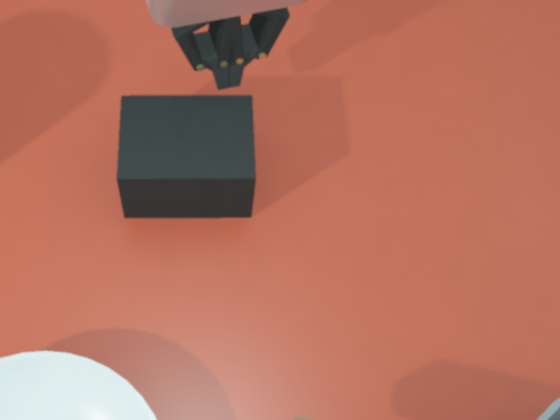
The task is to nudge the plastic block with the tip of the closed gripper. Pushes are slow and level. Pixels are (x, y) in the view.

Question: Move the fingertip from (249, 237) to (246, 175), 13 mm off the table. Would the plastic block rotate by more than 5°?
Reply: Yes.
